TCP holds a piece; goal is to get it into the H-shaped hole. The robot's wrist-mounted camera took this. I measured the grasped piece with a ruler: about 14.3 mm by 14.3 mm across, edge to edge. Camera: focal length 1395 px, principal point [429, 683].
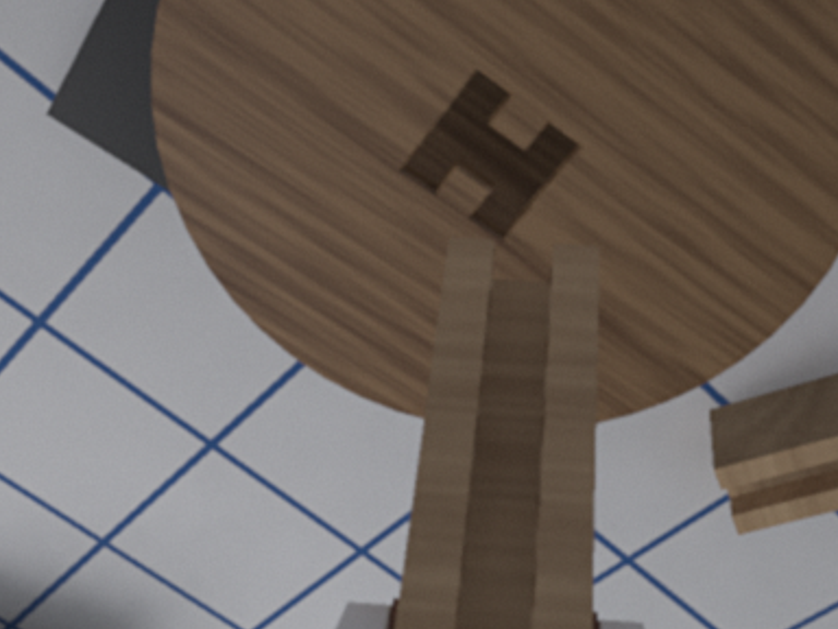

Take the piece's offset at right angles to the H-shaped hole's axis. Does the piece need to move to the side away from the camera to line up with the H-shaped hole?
Yes
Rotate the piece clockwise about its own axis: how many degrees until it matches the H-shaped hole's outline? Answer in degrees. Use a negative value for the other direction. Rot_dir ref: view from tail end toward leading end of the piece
+34
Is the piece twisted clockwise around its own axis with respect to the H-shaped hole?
no
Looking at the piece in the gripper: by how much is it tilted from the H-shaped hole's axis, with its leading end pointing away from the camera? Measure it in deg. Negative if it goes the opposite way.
0
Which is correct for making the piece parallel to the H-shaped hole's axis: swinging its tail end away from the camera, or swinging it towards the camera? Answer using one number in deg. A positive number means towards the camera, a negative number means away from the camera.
0
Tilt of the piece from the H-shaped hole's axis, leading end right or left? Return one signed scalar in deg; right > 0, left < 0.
0
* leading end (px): [519, 305]
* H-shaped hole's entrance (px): [491, 159]
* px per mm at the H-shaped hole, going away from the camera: 8.1
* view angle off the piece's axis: 35°
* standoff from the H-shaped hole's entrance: 31.3 mm
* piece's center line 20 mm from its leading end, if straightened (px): [510, 435]
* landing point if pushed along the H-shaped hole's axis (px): [530, 144]
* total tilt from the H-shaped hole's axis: 1°
